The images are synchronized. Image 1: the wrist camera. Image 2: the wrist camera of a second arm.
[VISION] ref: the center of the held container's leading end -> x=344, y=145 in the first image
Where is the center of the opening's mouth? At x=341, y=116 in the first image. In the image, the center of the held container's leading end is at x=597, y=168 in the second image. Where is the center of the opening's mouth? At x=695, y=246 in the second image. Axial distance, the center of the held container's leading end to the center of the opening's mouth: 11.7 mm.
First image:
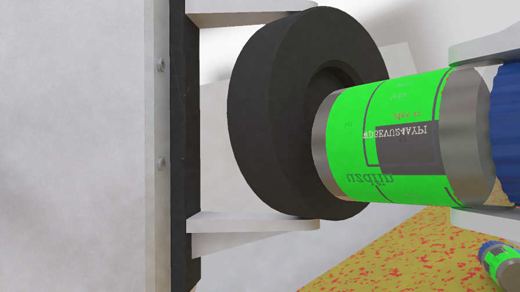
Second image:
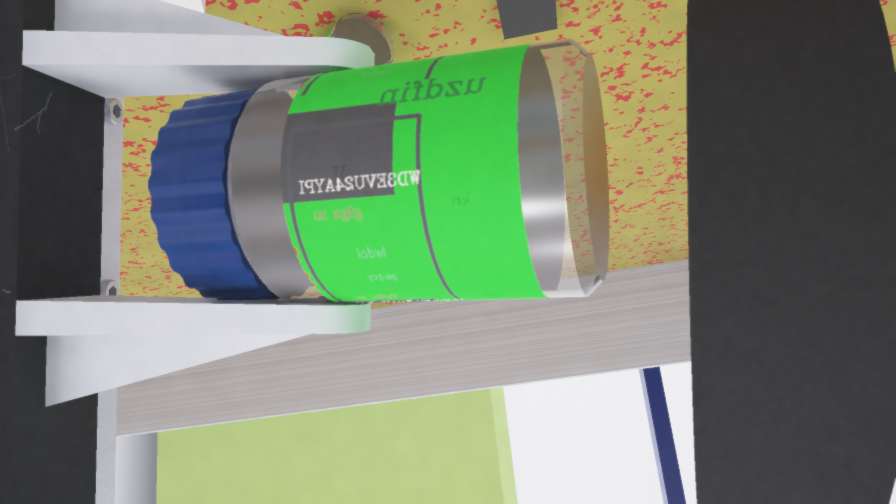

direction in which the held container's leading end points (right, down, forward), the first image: [-0.65, 0.05, 0.76]

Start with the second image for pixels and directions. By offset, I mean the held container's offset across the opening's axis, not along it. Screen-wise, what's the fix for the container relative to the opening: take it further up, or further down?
Take it further down on the screen.

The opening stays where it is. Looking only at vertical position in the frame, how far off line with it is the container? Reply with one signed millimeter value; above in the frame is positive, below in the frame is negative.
+11.3 mm
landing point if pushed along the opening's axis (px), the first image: x=314, y=145

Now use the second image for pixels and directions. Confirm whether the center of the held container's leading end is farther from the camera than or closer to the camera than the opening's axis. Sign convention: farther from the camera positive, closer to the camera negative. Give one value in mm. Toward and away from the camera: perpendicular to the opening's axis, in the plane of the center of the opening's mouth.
-14.5

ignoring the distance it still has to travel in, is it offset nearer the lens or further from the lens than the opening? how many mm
nearer the lens, 14.5 mm
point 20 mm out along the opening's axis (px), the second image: x=560, y=248
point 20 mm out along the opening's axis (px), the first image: x=393, y=111

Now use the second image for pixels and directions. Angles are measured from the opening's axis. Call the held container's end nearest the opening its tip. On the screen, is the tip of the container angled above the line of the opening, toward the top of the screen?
Yes

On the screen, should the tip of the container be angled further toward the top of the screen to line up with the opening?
No
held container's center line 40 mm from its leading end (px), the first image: x=483, y=135

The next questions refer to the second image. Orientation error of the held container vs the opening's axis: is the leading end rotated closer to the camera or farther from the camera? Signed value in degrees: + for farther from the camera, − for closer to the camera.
2

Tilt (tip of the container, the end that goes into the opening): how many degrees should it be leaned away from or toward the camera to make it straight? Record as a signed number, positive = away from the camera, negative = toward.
-2°
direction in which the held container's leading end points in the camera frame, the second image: [0.95, -0.05, -0.31]
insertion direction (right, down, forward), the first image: [-0.68, 0.03, 0.73]
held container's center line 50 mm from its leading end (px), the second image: x=270, y=195
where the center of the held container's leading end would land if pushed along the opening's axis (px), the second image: x=691, y=162

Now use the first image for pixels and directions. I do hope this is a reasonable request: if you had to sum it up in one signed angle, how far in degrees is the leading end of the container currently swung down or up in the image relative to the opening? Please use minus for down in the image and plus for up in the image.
-2°

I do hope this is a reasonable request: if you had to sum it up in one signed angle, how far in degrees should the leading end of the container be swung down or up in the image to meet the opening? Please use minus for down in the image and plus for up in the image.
+2°
